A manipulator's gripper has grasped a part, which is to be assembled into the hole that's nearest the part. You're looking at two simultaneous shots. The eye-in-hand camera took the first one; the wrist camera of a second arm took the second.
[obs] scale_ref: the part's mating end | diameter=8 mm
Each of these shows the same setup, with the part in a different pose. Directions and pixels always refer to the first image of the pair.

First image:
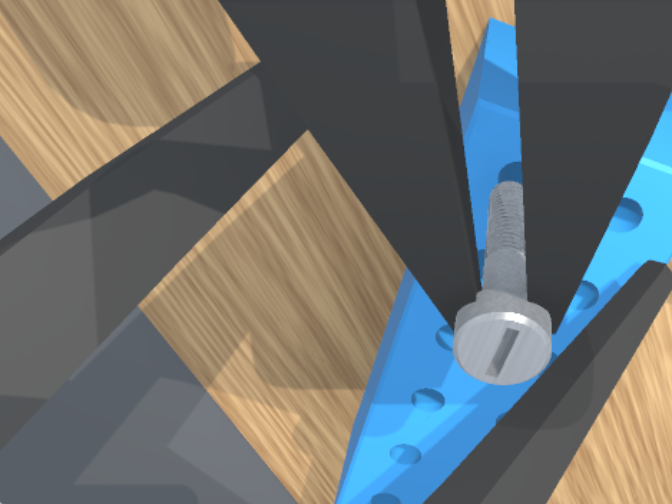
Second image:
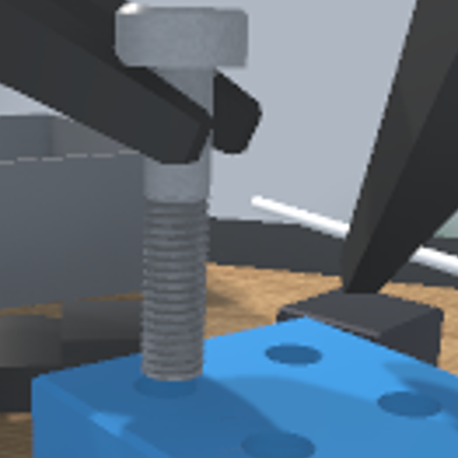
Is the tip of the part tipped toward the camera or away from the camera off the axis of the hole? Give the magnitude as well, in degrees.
0.0°

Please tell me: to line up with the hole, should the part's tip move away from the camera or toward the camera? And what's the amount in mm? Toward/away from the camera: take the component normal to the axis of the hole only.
toward, 2.1 mm

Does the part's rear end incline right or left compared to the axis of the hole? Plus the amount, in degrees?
right, 0.6°
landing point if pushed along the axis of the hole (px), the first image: x=510, y=189

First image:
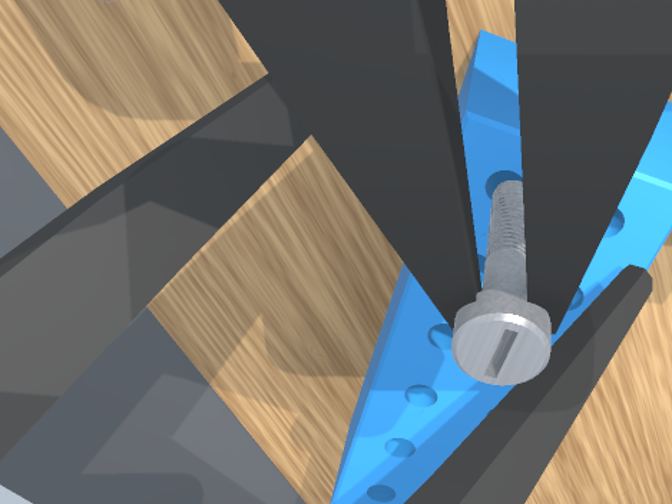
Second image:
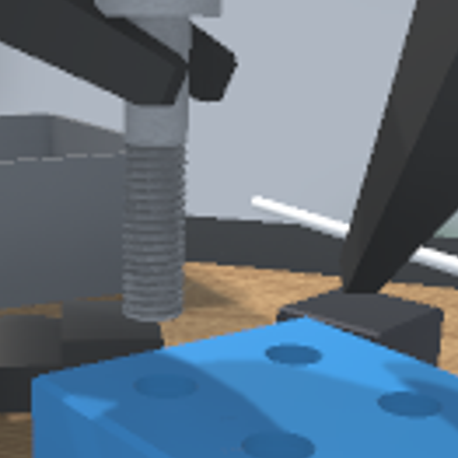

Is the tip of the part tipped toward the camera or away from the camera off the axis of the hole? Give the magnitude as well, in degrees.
0.0°

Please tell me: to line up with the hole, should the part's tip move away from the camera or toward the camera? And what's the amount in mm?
away, 3.6 mm

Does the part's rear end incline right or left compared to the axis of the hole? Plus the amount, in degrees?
0.0°
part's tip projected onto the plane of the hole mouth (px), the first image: x=515, y=173

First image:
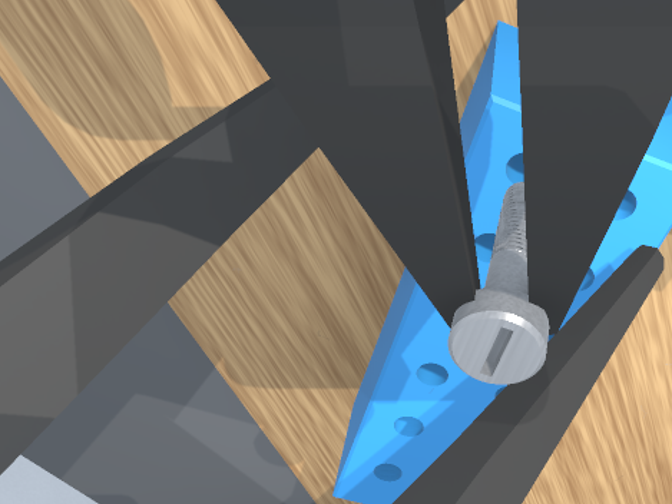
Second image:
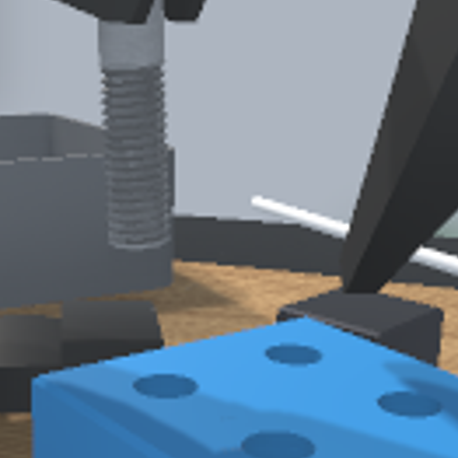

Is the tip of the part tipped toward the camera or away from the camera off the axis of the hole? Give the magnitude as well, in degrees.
away, 0.1°

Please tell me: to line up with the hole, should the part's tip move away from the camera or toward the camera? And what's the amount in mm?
away, 4.4 mm

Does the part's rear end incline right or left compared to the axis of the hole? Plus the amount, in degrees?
left, 4.8°
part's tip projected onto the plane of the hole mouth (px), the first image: x=525, y=151

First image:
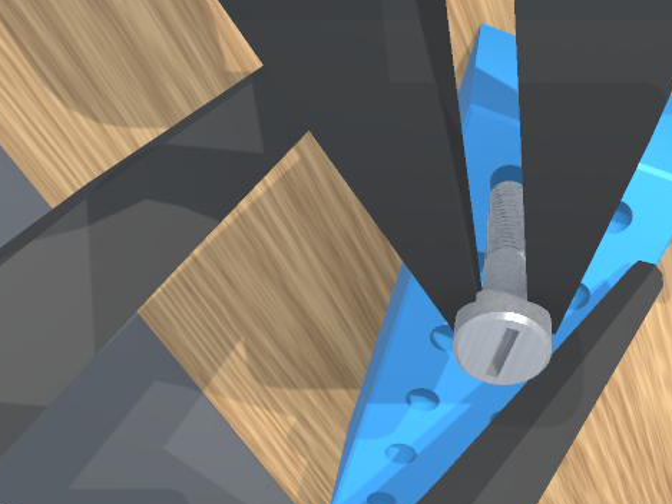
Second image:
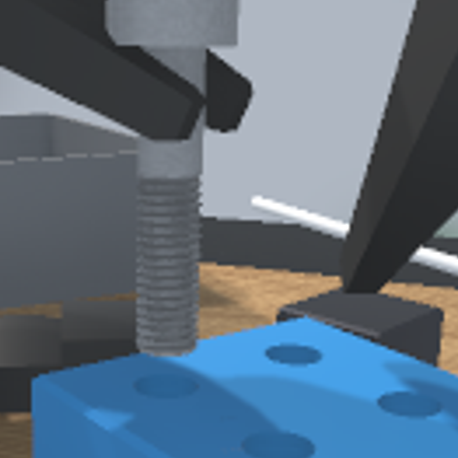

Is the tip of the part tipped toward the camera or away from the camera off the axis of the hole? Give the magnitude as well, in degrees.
0.0°

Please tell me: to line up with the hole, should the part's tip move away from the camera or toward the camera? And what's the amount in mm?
0.0 mm

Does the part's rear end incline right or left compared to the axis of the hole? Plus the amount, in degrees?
0.0°
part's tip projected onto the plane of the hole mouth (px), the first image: x=510, y=183

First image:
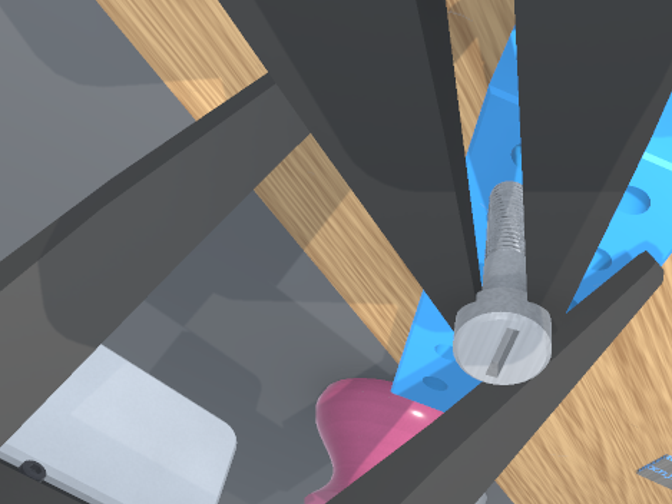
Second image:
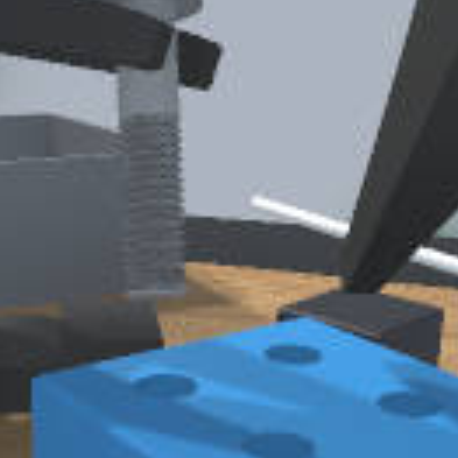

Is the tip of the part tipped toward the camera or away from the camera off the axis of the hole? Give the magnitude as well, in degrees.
away, 18.8°

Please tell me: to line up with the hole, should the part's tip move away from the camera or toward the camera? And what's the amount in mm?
away, 0.6 mm

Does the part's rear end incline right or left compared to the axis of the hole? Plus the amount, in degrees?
right, 9.4°
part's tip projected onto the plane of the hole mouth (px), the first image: x=526, y=154

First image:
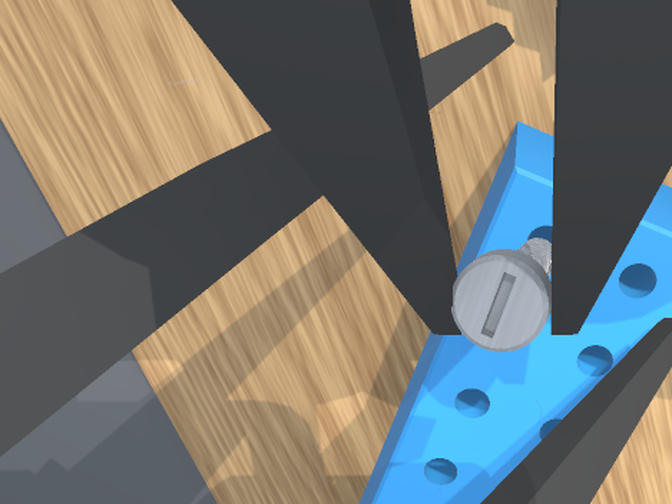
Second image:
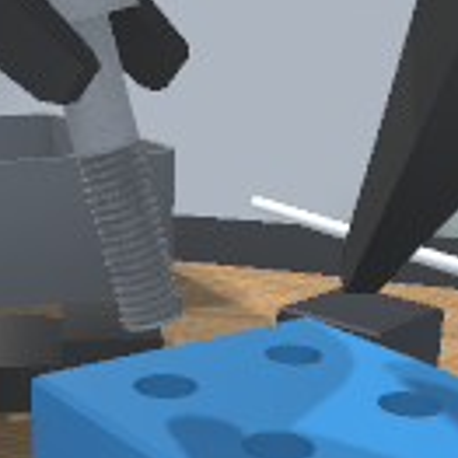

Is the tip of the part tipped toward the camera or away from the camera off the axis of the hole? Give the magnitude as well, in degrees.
away, 12.8°

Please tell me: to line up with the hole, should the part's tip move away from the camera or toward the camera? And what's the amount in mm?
away, 0.9 mm

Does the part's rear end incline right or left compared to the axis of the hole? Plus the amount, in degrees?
left, 8.0°
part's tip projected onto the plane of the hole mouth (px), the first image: x=538, y=240
